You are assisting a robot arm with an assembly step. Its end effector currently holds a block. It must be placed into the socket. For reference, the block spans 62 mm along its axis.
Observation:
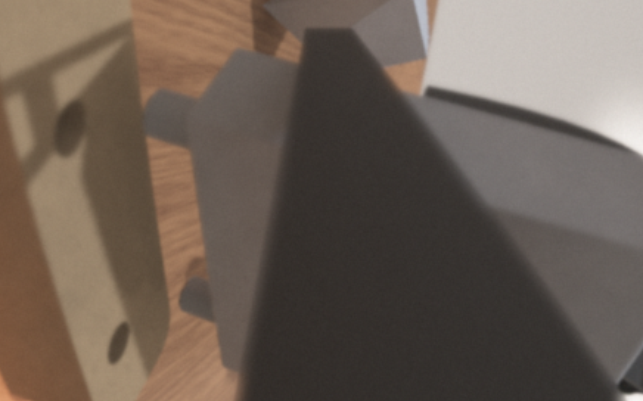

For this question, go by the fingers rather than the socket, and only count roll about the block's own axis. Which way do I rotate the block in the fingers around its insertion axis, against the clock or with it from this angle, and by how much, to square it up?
With the clock, 5.9°

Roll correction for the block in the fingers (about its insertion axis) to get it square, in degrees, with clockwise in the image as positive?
5.9°

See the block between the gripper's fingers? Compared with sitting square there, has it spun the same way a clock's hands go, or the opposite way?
It has spun the opposite way to a clock's hands, by 5.9°.

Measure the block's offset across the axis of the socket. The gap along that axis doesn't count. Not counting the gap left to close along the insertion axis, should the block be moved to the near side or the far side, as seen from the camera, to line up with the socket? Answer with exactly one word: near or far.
near

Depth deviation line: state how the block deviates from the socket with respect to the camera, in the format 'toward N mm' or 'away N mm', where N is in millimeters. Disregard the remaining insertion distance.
away 12.6 mm

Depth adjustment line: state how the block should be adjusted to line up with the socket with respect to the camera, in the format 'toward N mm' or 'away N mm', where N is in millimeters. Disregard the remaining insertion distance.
toward 12.6 mm

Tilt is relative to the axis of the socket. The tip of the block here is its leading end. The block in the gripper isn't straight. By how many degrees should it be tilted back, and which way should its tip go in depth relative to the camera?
1.5°, tip toward the camera

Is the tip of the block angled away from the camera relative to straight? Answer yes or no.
yes

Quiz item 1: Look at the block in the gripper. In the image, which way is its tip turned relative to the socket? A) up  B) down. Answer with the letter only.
A

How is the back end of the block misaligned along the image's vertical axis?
Tilted down

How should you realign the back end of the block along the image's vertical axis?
Tilt it up

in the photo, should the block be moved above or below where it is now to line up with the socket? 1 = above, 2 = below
2

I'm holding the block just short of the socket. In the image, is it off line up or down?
up

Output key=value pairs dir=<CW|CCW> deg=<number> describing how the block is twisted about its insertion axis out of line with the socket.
dir=CCW deg=5.9
